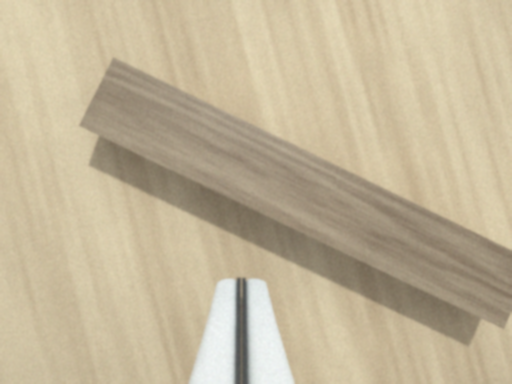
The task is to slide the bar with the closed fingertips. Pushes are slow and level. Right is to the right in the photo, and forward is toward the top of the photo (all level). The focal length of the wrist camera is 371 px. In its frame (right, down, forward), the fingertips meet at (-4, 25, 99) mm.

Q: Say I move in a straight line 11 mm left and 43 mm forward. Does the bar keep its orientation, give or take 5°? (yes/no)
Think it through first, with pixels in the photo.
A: The push goes from (241, 286) to (199, 127).
In the photo, it goes mostly up.
The center of mass is at (306, 195).
The push's line passes left of the center of mass.
Pushing up, left of the center of mass, turns it clockwise.
Answer: no

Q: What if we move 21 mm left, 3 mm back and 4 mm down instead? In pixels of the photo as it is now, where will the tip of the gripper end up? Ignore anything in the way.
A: (163, 294)

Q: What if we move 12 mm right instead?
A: (287, 286)
